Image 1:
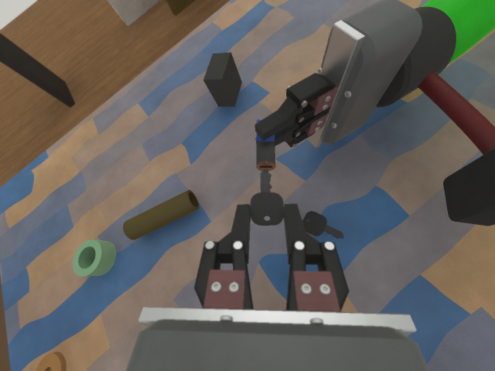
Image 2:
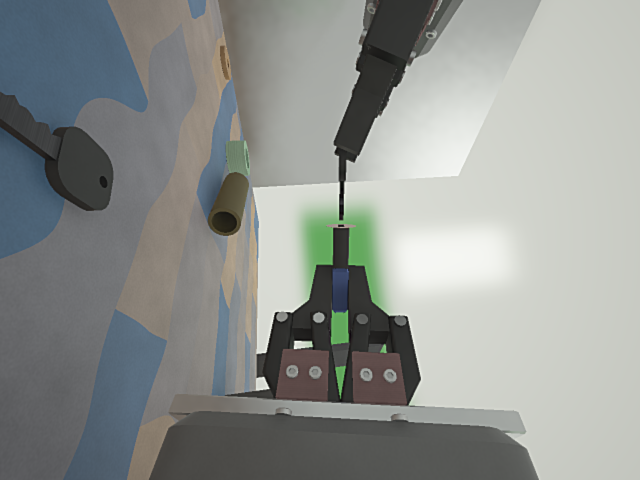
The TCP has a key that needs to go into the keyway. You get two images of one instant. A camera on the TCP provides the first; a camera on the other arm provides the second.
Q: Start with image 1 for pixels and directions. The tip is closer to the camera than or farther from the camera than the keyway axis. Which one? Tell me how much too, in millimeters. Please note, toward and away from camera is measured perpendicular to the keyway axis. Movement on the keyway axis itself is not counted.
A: 0 mm
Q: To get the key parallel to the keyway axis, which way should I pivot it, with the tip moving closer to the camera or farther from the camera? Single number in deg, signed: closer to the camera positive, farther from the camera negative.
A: 0.0
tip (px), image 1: [266, 169]
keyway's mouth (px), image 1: [266, 166]
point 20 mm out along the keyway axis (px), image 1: [266, 192]
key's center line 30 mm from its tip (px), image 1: [266, 210]
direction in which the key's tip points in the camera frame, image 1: [0.02, -0.91, 0.40]
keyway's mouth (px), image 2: [341, 225]
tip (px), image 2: [341, 220]
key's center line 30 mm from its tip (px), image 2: [342, 154]
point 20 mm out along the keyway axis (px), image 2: [341, 182]
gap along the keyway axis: 3 mm
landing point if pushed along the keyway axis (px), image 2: [341, 225]
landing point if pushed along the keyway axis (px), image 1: [266, 166]
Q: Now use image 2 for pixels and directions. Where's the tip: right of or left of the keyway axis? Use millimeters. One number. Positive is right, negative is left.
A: 0
